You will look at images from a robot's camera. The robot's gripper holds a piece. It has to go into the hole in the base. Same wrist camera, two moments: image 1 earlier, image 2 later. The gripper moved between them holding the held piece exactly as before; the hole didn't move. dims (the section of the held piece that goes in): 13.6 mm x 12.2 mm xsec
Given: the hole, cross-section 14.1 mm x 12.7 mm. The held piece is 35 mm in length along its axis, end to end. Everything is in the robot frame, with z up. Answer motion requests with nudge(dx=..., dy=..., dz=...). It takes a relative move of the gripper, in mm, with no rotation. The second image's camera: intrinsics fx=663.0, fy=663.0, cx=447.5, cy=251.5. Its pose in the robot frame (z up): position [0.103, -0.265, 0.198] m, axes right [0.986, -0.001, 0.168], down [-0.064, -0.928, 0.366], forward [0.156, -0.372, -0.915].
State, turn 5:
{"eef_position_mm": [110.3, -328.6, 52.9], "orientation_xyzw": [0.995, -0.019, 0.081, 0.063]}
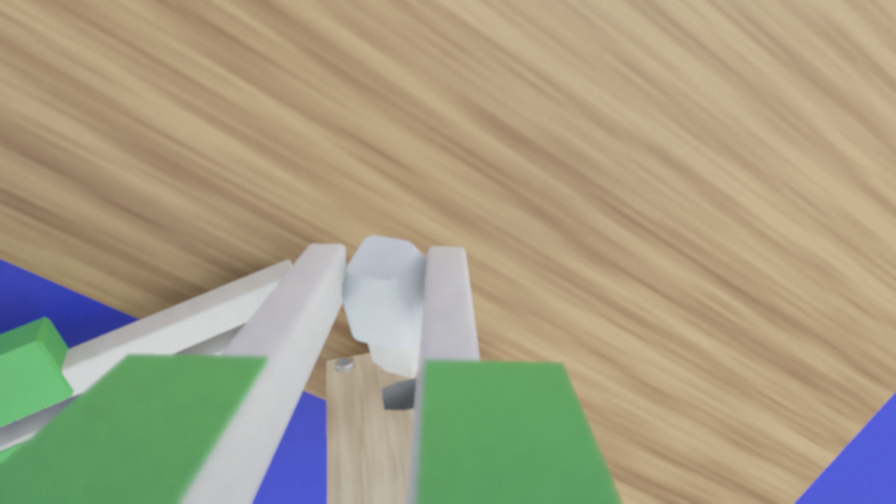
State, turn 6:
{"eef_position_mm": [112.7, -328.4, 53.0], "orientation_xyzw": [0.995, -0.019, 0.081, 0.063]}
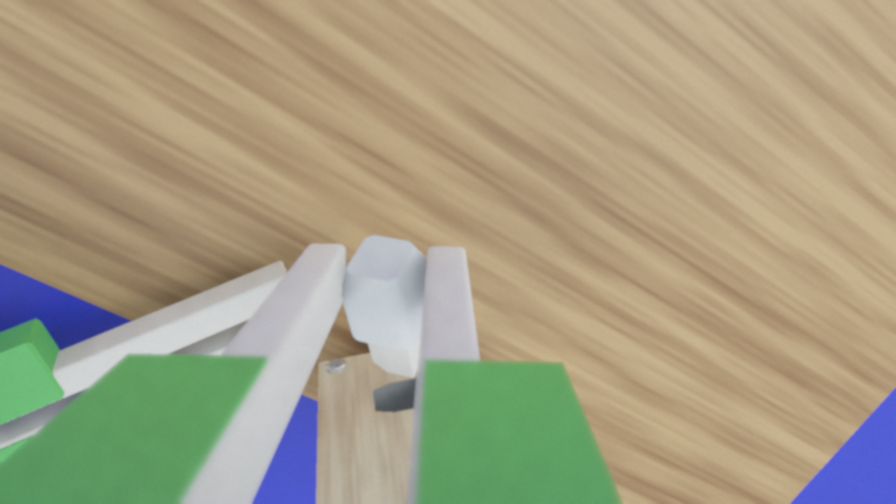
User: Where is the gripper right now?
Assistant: [112.7, -328.4, 53.0]
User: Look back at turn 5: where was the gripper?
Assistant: [110.3, -328.6, 52.9]
